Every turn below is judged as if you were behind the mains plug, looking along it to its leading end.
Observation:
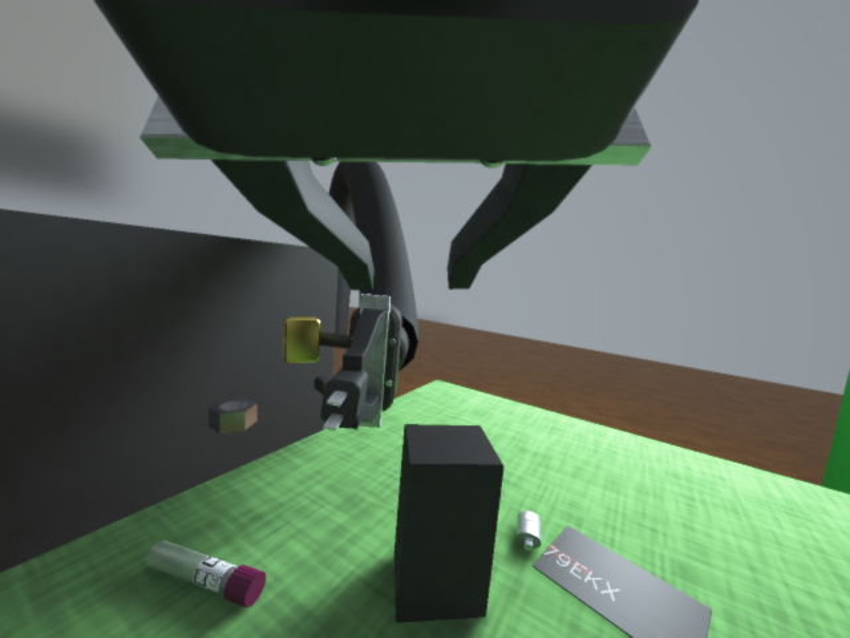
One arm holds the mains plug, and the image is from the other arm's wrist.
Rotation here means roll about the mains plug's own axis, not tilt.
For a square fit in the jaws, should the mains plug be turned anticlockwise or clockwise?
Clockwise
